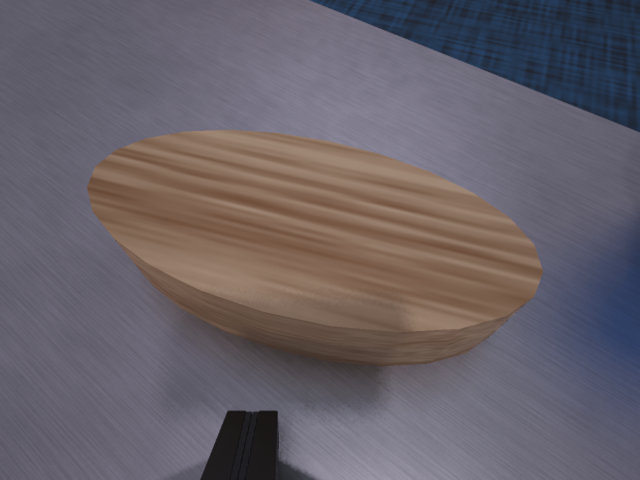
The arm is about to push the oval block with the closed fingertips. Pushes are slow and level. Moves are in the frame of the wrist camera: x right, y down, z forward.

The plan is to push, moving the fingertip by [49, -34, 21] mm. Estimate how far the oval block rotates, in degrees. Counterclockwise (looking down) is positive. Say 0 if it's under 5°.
19

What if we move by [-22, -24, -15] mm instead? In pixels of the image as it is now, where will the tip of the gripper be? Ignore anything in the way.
[164, 360]
